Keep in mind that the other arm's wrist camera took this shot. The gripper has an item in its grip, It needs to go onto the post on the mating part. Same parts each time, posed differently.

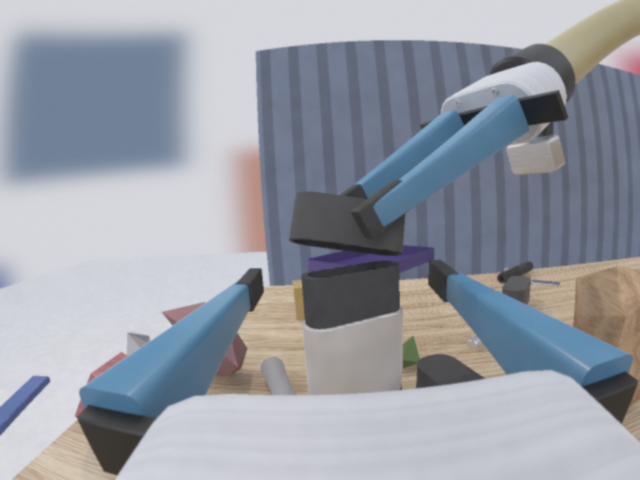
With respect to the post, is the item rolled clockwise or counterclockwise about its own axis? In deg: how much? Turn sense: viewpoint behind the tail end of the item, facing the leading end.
clockwise, 20 deg
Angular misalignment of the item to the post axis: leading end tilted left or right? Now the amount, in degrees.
left, 9 deg
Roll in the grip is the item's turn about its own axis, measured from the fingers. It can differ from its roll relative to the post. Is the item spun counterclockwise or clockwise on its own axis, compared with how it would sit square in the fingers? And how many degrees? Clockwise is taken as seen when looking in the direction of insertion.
clockwise, 22 deg
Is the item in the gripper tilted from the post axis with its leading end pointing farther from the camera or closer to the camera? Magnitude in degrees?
closer, 18 deg
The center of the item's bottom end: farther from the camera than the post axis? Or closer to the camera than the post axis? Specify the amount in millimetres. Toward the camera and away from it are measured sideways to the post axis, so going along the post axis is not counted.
farther, 6.1 mm
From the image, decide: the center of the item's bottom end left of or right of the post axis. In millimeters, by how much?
left, 2.6 mm
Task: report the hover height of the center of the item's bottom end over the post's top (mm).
9.3 mm

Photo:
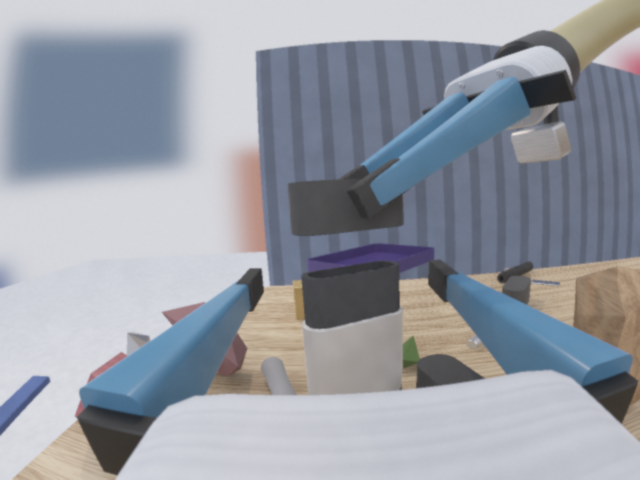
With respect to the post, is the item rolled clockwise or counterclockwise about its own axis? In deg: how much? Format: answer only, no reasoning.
0 deg
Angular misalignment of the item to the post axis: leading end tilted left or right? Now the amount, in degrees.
0 deg
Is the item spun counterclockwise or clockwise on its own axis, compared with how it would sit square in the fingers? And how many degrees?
0 deg
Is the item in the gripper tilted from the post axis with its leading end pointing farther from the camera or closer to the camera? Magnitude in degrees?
0 deg
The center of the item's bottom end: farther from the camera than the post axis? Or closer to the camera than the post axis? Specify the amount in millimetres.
0.0 mm
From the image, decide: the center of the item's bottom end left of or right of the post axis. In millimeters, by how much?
0.0 mm
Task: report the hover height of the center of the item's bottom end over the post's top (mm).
19.0 mm

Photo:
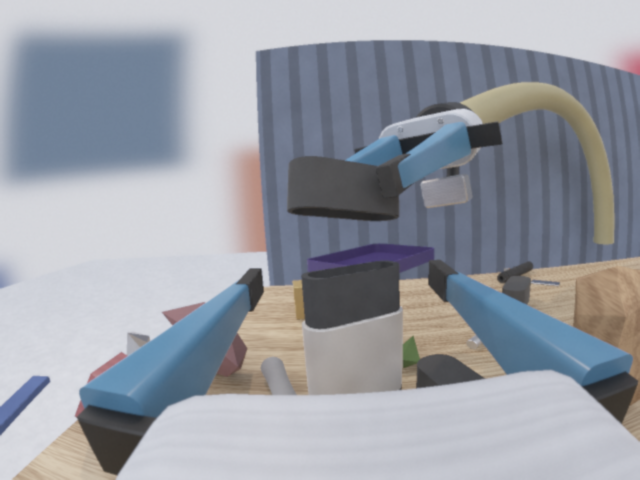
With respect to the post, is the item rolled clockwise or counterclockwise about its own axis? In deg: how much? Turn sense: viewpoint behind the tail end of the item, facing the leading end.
clockwise, 1 deg
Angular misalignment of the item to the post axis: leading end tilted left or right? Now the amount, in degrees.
left, 3 deg
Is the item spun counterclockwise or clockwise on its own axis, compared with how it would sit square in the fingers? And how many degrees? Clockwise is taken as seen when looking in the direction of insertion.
clockwise, 30 deg
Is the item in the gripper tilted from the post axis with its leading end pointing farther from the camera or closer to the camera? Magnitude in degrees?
closer, 14 deg
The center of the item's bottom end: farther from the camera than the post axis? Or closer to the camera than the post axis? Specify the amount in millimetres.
farther, 2.4 mm
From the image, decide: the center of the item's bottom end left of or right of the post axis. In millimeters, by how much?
left, 1.8 mm
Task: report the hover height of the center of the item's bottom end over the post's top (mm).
25.4 mm
